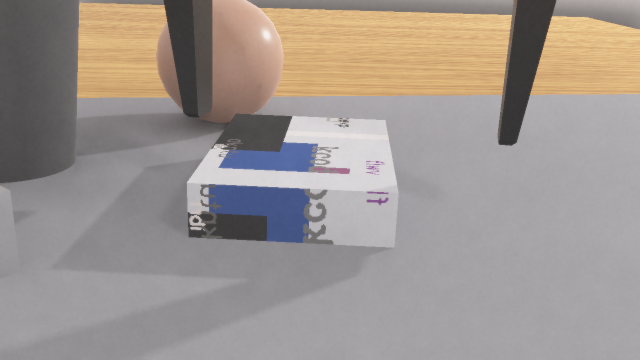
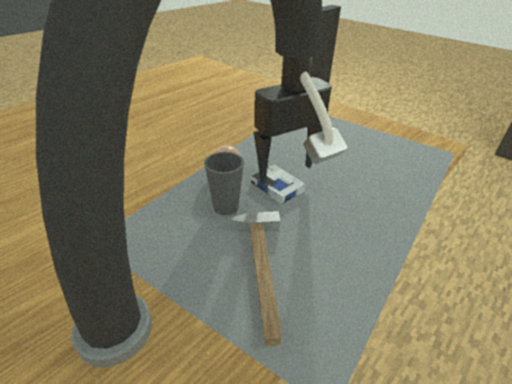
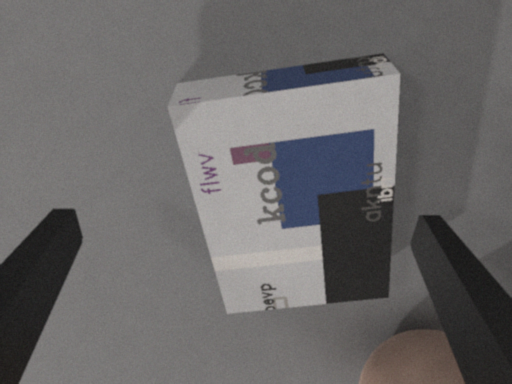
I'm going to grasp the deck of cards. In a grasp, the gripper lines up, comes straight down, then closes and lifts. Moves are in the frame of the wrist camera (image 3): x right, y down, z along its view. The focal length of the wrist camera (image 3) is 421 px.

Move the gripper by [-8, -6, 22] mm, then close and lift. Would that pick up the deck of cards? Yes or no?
No

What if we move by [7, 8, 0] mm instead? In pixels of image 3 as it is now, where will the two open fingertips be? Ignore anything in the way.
[103, 251] and [438, 257]

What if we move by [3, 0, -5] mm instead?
[81, 224] and [431, 230]
